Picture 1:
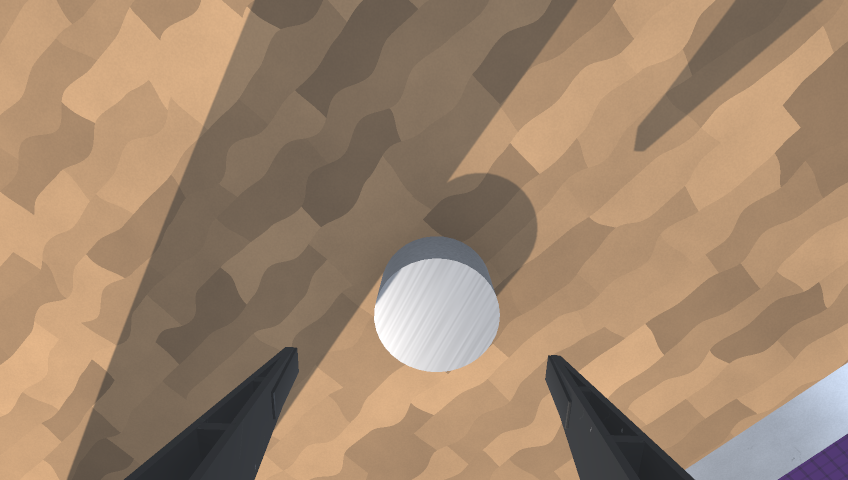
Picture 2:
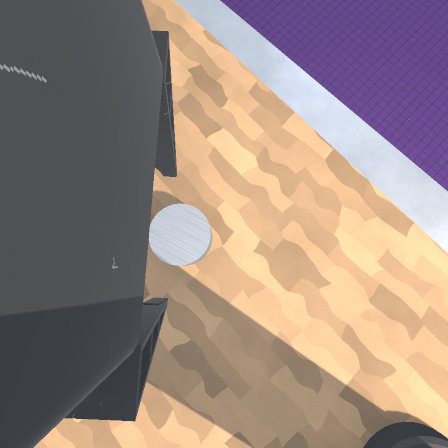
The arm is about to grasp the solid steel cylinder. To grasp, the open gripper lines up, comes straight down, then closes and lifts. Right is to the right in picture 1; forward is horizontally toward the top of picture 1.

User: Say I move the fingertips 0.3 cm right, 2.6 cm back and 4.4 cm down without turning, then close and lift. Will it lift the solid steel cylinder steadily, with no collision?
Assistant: No.
